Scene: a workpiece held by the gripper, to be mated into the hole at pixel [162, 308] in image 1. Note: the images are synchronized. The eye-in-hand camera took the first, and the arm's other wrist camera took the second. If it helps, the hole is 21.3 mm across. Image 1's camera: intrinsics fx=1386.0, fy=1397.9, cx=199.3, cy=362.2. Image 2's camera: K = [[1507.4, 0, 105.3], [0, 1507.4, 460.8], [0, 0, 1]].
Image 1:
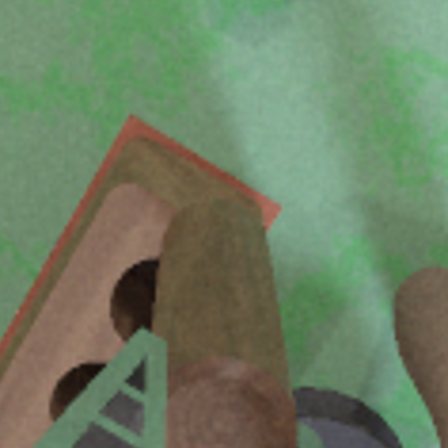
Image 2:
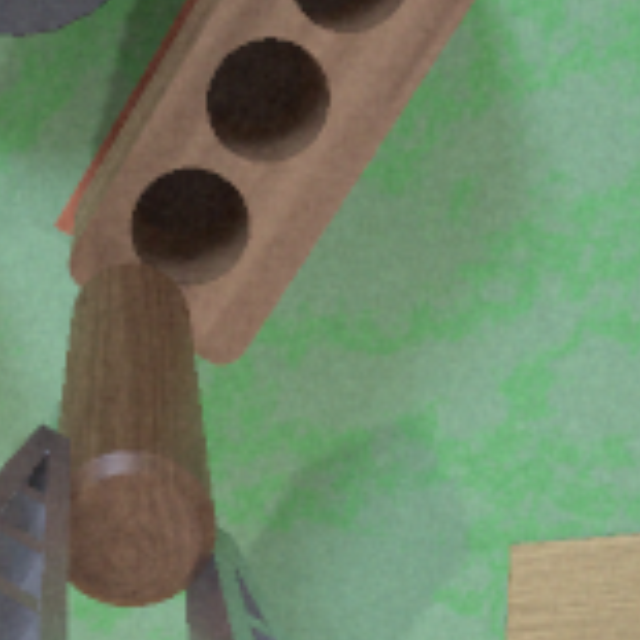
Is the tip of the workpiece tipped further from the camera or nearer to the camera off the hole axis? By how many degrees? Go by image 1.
1° further
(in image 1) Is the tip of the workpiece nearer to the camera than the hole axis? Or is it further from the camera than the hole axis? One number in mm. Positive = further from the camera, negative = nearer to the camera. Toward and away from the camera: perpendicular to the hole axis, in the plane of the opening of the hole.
-15.0
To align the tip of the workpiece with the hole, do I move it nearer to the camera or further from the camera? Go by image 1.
Further
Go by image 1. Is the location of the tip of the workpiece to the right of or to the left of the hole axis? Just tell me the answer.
Right
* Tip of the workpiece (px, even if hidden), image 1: (214, 249)
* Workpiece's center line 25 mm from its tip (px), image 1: (215, 287)
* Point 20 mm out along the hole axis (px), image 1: (158, 342)
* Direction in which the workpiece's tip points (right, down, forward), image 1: [0.00, -0.34, 0.94]
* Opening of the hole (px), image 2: (190, 227)
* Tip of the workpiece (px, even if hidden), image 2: (130, 317)
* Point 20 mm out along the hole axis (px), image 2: (195, 253)
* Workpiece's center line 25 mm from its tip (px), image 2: (130, 362)
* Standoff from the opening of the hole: 7.4 mm
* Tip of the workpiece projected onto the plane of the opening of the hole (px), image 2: (130, 306)
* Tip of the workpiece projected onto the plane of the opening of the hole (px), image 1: (214, 238)
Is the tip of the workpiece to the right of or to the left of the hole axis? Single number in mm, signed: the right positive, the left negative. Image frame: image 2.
-10.5
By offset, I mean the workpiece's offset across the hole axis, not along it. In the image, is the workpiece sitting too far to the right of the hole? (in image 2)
No
